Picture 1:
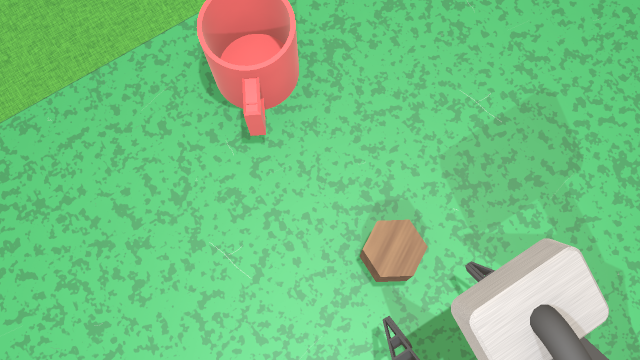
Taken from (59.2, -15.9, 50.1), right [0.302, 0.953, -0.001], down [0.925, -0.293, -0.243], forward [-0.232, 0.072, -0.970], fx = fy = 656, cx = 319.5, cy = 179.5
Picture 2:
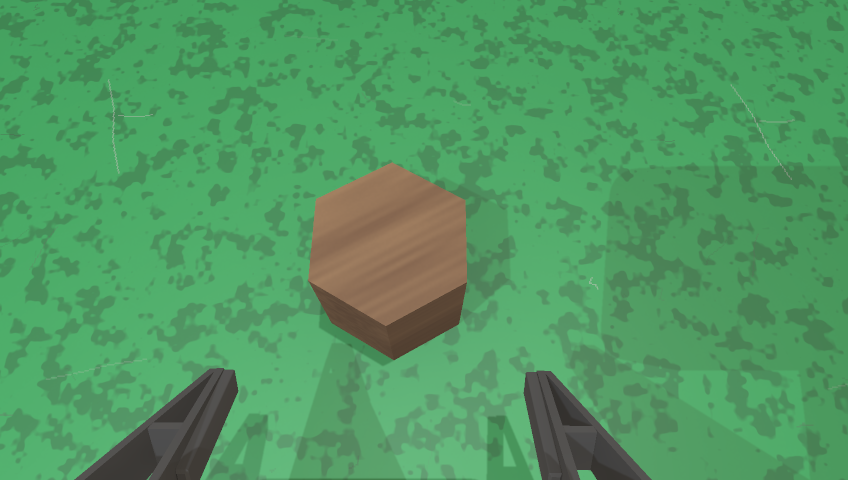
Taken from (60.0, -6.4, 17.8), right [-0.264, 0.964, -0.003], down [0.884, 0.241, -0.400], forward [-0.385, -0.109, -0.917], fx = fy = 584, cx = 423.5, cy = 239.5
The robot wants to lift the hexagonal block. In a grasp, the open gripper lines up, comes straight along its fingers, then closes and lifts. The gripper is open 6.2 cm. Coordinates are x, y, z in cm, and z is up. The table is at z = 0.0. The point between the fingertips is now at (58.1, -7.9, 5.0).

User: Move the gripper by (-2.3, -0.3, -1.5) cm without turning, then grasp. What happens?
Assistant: A finger catches its edge, and pushes it aside.
